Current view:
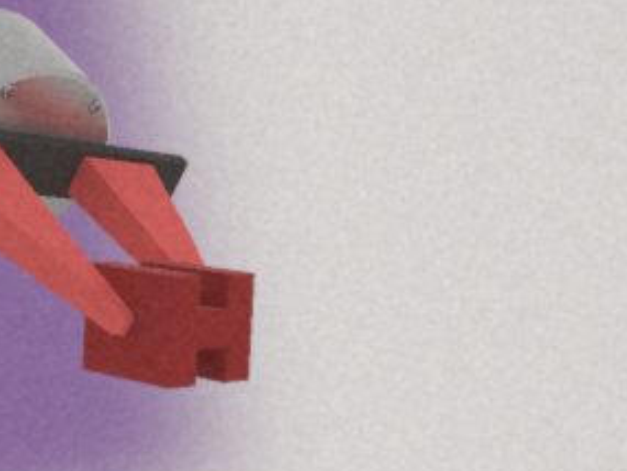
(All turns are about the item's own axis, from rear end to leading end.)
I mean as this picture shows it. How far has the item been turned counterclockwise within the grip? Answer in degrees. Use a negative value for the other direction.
4
